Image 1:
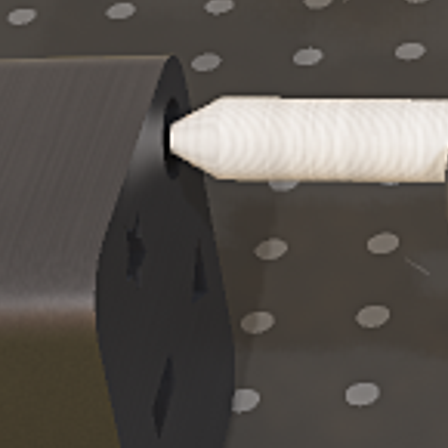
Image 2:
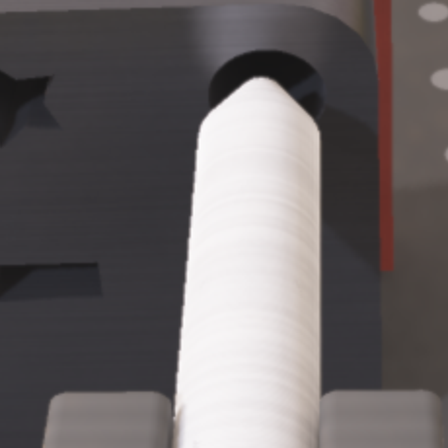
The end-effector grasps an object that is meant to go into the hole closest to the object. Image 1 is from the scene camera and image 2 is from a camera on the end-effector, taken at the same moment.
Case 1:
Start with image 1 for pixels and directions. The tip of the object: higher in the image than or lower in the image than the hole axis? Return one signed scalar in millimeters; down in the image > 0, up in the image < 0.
-0.1

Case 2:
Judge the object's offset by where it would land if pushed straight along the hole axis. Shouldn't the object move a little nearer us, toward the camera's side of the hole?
No

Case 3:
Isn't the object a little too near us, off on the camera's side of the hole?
Yes

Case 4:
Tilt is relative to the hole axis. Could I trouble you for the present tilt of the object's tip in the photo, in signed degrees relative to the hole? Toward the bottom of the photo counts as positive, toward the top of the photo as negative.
-2.1°
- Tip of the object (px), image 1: (173, 137)
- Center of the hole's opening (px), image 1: (173, 138)
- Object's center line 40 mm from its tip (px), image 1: (437, 141)
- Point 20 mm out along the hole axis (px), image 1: (304, 135)
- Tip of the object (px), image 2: (261, 94)
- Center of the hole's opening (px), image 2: (267, 96)
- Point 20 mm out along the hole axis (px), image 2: (263, 225)
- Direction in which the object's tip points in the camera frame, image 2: [0.00, -0.63, 0.77]
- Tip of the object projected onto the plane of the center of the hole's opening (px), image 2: (261, 92)
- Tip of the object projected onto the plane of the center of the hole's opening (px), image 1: (171, 137)
